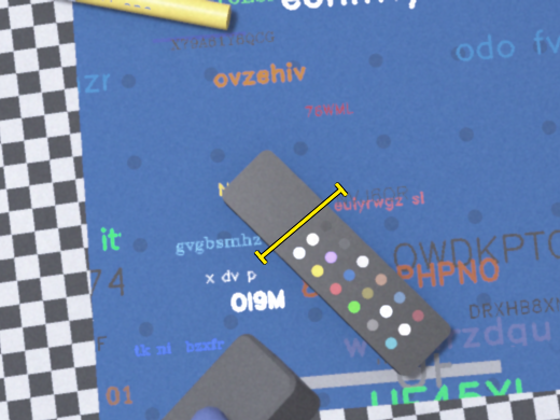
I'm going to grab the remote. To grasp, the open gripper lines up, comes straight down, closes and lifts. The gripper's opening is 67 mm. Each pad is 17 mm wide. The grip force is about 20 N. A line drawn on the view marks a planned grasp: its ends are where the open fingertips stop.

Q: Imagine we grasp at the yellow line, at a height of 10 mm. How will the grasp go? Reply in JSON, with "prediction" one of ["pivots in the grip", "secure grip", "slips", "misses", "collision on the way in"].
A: {"prediction": "secure grip"}
